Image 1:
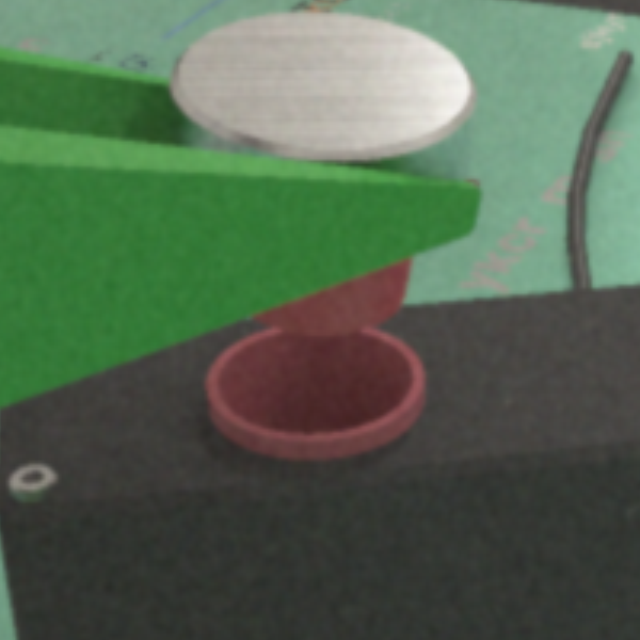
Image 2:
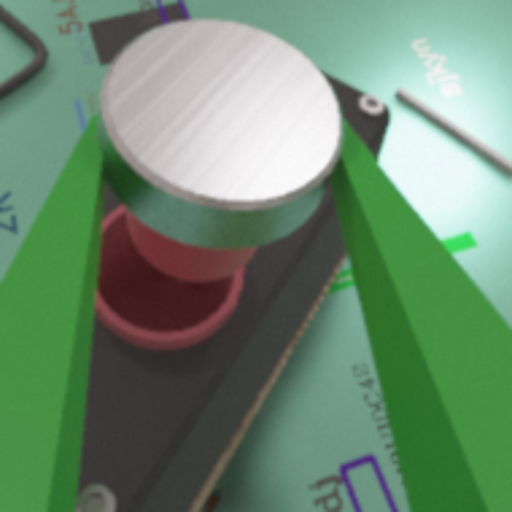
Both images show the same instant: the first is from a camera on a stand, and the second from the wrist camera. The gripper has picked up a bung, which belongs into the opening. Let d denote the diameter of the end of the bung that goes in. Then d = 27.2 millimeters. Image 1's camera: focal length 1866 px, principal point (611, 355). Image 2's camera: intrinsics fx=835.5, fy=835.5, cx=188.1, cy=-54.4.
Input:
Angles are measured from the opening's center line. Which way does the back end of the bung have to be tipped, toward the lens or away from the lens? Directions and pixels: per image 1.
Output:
Away from the lens

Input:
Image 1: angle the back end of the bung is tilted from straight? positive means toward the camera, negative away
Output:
+4°

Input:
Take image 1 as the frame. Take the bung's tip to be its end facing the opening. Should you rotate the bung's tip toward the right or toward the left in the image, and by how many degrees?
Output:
Toward the right, 4°

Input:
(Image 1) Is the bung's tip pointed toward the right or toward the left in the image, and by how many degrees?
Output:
Toward the left, 4°

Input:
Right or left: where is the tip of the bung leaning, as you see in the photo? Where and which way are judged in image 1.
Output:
left

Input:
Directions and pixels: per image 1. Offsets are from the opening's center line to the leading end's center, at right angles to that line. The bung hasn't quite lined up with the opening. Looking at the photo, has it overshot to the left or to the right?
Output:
It has overshot to the right.

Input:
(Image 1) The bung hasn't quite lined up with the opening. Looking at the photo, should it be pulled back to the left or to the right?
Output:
It should be pulled back to the left.

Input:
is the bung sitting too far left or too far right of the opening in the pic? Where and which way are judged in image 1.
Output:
too far right

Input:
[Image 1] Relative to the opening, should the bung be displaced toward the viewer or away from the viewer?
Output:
Away from the viewer

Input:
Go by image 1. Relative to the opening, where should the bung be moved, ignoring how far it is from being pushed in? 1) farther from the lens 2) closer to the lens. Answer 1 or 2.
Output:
1
